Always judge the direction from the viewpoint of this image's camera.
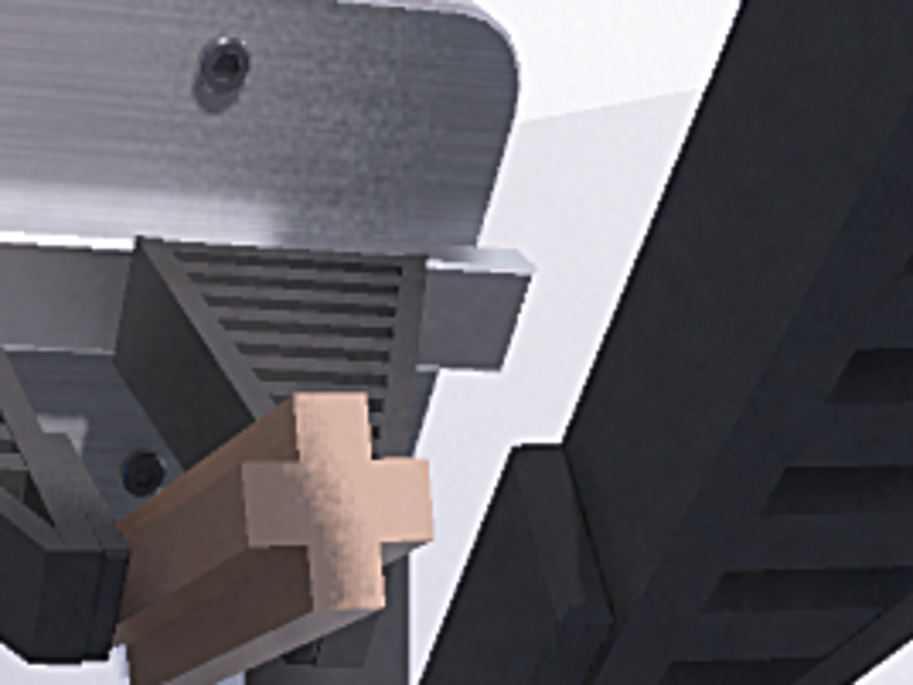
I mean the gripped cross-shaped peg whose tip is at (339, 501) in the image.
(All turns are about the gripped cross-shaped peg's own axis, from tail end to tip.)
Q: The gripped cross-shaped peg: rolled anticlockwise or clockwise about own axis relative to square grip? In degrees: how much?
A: 4.3 degrees anticlockwise
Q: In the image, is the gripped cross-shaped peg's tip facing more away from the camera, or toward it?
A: Toward
